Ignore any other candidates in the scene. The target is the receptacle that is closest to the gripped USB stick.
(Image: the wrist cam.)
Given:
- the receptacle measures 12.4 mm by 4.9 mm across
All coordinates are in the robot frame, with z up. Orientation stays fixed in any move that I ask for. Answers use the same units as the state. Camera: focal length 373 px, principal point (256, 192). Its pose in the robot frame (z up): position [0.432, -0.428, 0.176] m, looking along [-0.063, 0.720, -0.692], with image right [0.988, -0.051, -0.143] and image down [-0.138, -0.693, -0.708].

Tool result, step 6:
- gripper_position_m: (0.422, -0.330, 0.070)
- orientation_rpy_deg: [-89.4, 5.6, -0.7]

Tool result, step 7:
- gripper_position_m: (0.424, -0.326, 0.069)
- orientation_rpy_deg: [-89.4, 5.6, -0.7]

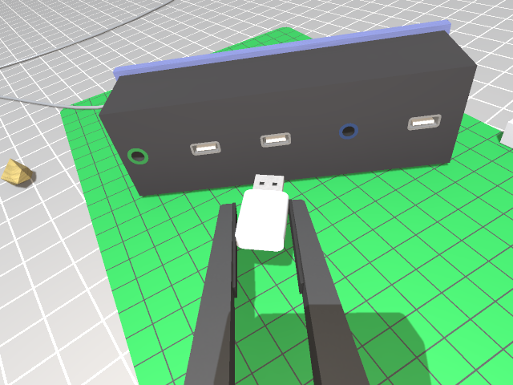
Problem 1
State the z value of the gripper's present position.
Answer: 0.069
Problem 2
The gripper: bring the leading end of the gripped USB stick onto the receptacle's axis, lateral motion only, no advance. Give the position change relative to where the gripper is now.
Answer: (0.003, 0.000, -0.003)
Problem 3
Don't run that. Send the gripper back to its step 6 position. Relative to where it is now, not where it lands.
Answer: (-0.002, -0.004, 0.001)
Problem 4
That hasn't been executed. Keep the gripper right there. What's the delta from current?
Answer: (0.000, 0.000, 0.000)
